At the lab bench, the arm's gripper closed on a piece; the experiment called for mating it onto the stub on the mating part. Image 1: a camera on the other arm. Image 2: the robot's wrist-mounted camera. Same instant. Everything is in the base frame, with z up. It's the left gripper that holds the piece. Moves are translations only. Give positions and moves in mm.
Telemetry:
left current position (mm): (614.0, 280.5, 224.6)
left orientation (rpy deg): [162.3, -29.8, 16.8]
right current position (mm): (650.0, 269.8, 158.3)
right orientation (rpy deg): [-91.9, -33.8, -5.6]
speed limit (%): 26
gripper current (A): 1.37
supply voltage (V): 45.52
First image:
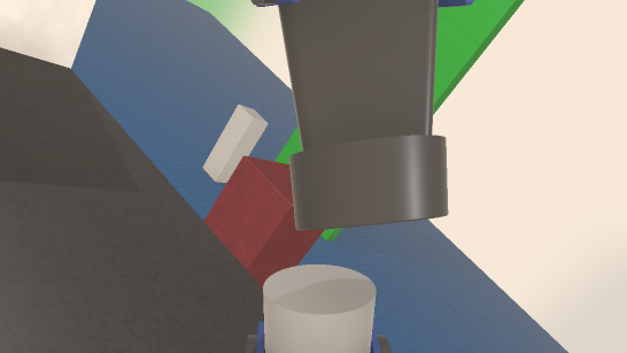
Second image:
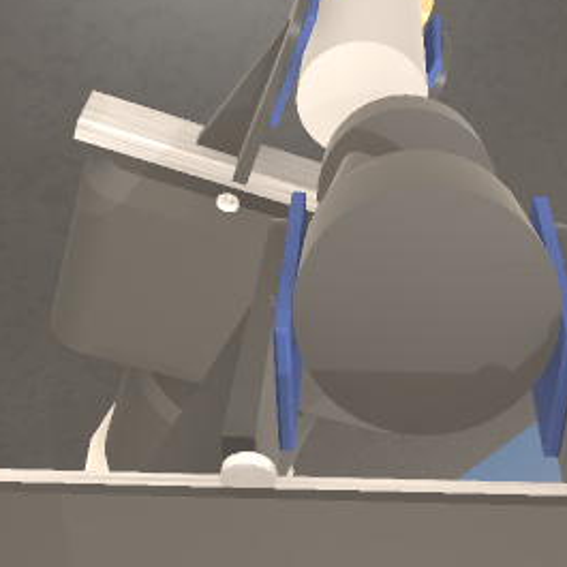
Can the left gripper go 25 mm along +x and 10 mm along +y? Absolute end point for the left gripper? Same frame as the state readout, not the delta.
(639.0, 290.5, 224.6)
